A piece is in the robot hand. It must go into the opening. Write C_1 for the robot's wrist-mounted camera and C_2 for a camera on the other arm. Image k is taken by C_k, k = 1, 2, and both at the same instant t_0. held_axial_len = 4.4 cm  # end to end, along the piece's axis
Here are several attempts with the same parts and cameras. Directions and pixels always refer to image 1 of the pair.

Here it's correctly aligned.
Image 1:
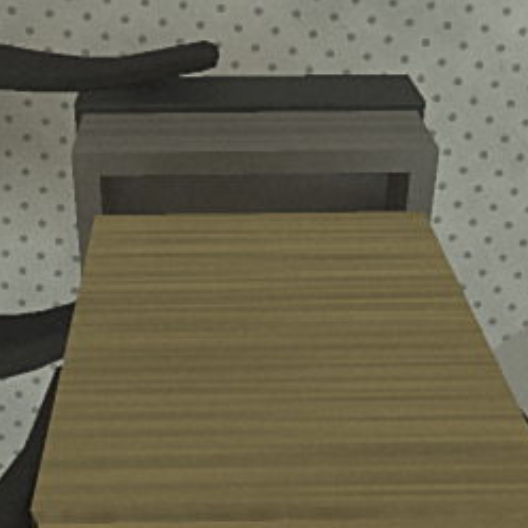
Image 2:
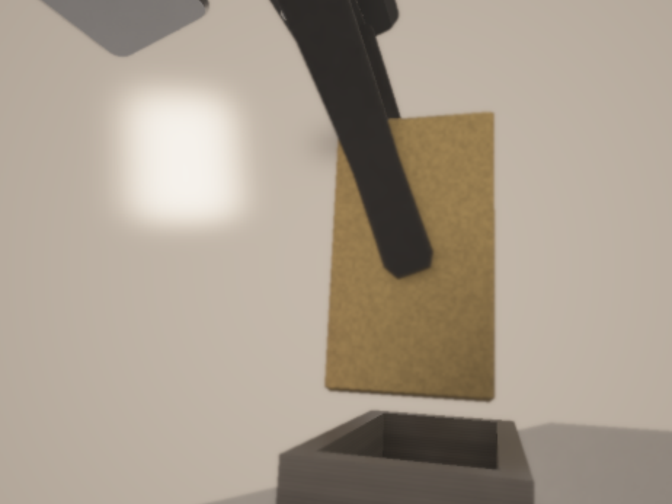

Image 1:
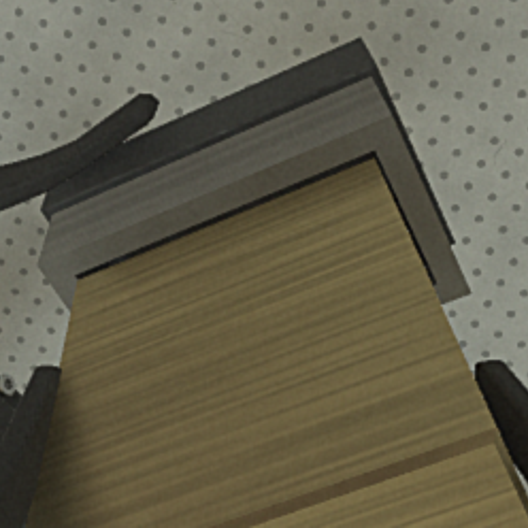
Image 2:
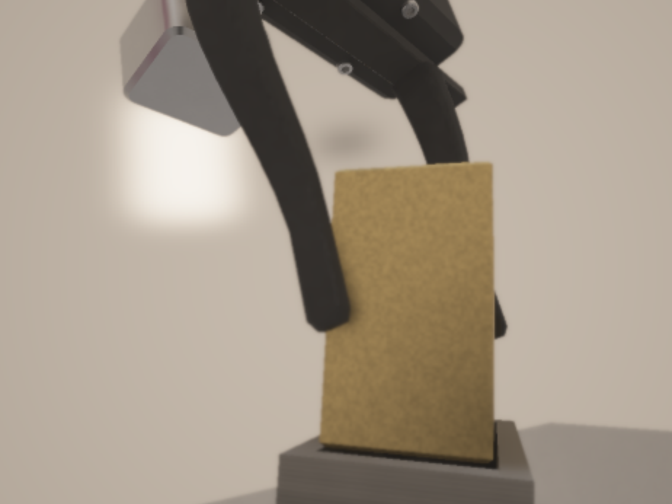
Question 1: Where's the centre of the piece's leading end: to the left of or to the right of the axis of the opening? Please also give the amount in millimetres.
left, 0.2 mm
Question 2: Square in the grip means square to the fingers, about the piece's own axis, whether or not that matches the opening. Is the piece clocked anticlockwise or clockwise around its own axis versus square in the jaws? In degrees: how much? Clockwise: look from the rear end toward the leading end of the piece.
anticlockwise, 25 degrees
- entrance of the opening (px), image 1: [257, 279]

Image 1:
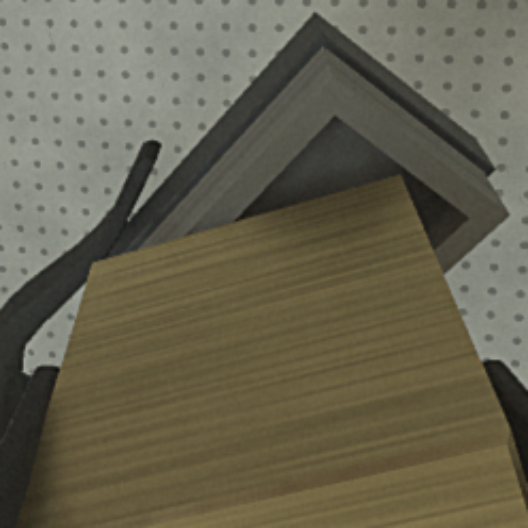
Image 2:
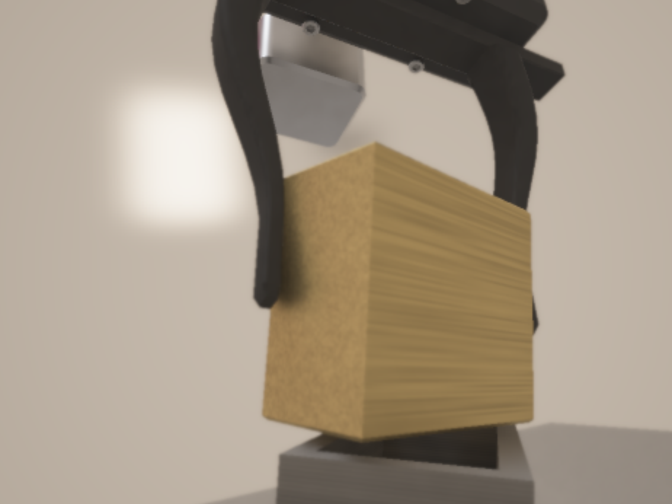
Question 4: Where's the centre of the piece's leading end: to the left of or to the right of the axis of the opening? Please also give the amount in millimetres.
left, 4.1 mm
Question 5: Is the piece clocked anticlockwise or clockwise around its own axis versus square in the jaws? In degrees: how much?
anticlockwise, 19 degrees
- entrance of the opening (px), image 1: [294, 274]

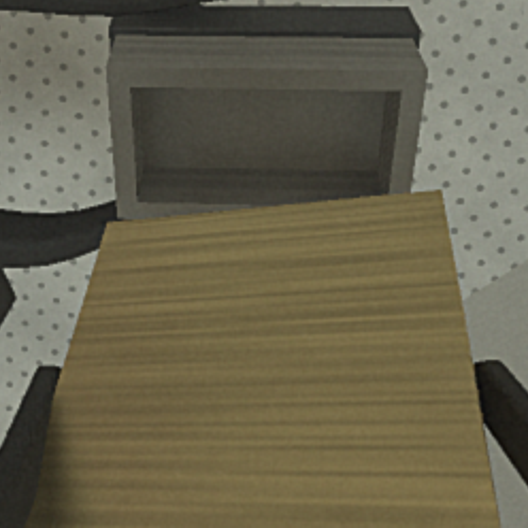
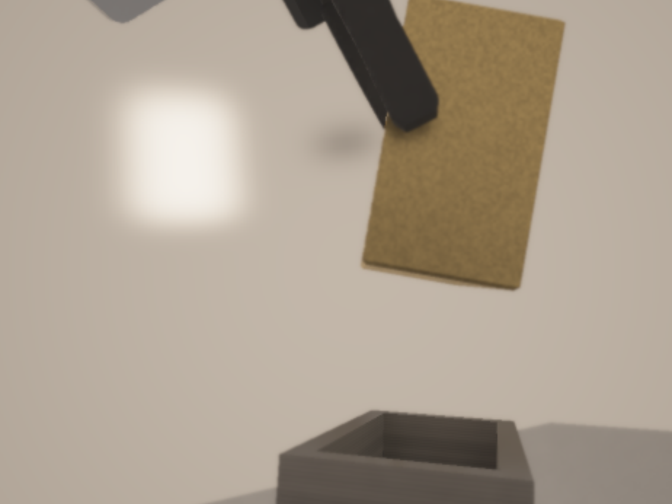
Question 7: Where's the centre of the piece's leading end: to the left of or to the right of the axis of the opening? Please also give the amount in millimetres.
right, 2.4 mm
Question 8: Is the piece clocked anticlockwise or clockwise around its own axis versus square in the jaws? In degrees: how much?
anticlockwise, 17 degrees
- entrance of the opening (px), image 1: [262, 149]

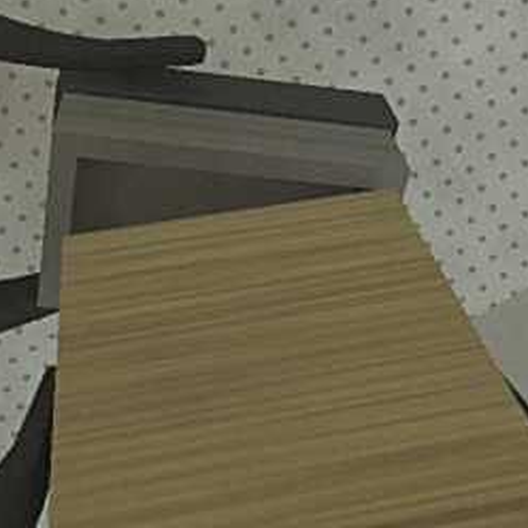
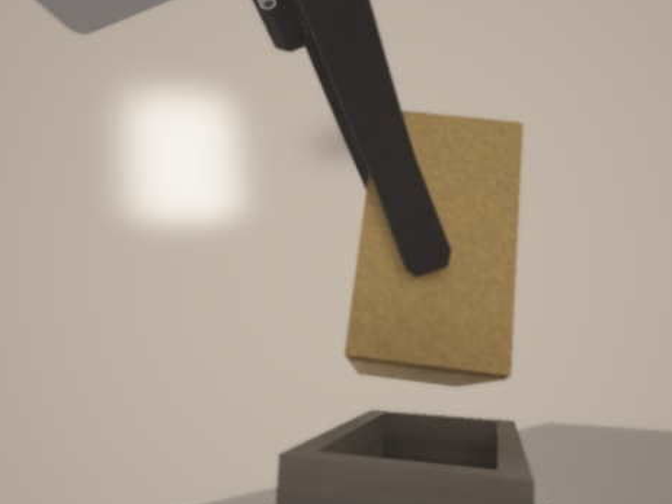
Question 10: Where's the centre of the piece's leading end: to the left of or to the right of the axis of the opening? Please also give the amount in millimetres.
right, 2.2 mm
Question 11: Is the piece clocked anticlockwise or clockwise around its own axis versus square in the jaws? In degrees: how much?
anticlockwise, 3 degrees
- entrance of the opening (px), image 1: [218, 240]
